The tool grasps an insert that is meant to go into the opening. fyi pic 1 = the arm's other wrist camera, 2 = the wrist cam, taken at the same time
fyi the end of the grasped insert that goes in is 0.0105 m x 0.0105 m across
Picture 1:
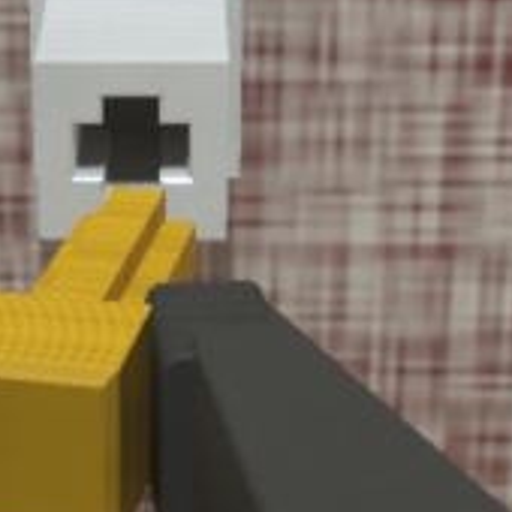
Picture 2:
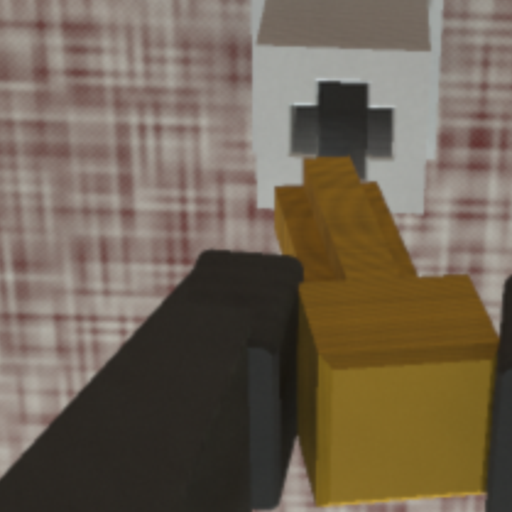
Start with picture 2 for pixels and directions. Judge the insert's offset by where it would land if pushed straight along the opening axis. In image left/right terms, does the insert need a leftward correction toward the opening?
No

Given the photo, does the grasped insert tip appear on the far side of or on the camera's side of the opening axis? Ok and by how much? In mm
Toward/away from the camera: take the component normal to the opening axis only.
Camera's side, 0.3 mm

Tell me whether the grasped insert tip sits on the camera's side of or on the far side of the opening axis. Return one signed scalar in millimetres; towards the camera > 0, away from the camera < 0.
0.3

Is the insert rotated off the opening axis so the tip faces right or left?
Left

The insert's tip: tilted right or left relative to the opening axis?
Left

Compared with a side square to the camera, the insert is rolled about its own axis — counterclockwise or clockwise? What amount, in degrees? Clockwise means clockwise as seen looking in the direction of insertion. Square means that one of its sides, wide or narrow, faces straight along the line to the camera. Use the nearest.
Clockwise, 19°

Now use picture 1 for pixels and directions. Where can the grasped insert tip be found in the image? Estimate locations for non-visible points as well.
(140, 239)

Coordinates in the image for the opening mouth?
(131, 151)

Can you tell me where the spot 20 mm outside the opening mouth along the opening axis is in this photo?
(127, 231)

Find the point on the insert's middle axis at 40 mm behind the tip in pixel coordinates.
(28, 437)

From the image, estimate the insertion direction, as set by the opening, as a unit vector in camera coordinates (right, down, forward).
[0.09, -0.39, 0.92]

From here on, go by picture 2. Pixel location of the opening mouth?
(341, 132)

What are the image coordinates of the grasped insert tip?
(324, 202)

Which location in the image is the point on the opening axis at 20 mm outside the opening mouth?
(337, 202)

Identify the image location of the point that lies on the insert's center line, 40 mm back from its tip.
(401, 411)

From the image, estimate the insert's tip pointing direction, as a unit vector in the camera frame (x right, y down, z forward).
[-0.20, -0.55, 0.81]

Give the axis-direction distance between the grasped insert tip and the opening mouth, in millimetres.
21.0 mm

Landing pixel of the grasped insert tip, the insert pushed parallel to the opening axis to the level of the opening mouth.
(330, 128)

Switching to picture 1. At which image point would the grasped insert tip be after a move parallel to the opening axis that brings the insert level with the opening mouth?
(144, 155)
